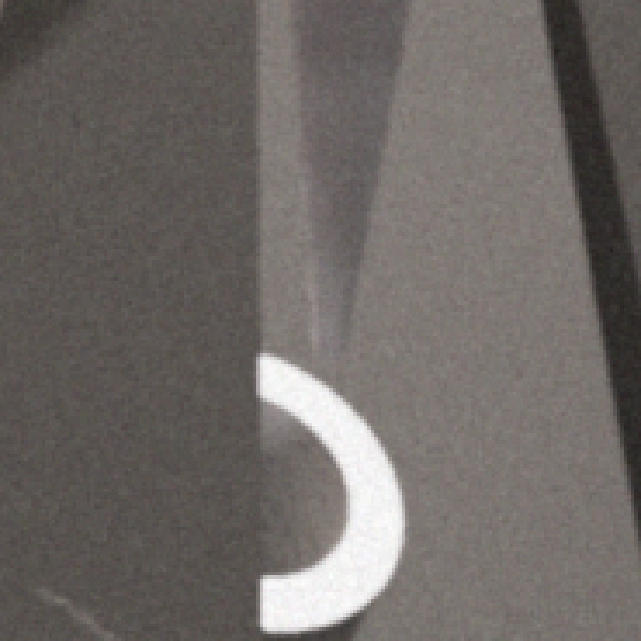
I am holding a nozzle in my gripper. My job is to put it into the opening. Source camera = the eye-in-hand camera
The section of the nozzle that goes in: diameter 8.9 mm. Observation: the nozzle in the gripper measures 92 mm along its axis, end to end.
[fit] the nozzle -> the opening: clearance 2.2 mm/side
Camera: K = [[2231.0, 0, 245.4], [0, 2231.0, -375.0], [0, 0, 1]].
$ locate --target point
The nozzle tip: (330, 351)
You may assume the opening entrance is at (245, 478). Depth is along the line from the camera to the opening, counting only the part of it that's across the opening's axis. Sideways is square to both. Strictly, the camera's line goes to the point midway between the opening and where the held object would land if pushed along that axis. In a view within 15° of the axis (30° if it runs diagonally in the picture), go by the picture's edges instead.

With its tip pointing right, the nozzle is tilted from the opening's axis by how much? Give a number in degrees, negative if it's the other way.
16
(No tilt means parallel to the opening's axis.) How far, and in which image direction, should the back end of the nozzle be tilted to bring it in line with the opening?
16° to the right
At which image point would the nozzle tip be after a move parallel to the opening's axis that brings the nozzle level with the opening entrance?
(289, 435)
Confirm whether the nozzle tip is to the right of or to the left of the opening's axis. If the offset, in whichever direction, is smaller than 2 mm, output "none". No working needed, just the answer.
none
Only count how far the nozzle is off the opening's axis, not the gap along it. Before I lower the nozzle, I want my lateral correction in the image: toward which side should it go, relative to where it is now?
The left.
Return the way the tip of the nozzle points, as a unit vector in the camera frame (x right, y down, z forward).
[-0.02, 0.88, 0.48]
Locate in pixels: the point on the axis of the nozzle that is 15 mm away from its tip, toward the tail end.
(341, 157)
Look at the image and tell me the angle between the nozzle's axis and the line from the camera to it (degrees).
43
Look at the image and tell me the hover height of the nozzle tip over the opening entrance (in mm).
7.5
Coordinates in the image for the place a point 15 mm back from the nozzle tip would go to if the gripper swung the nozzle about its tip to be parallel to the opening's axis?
(419, 167)
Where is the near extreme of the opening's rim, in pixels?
(205, 560)
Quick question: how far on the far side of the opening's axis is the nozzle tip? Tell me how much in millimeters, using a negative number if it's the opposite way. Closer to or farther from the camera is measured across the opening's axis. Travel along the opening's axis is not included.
4.7
